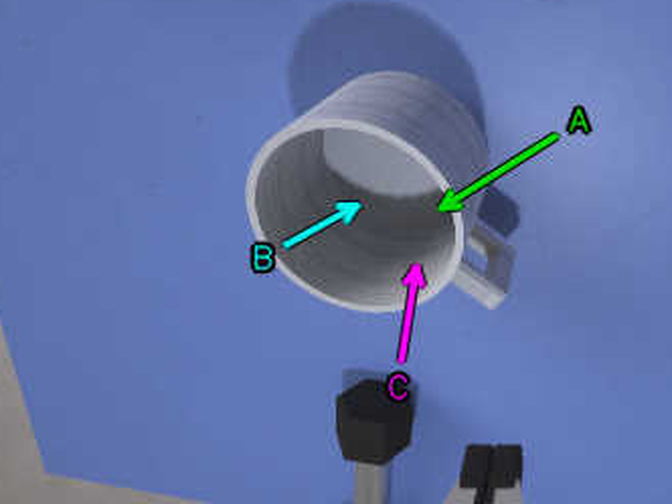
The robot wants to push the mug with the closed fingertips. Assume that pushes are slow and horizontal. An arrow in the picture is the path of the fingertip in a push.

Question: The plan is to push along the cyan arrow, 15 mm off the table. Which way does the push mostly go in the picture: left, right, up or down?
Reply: right

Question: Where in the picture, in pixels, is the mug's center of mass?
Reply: [398, 190]

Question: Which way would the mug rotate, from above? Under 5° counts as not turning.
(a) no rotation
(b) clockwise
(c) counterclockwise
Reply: a
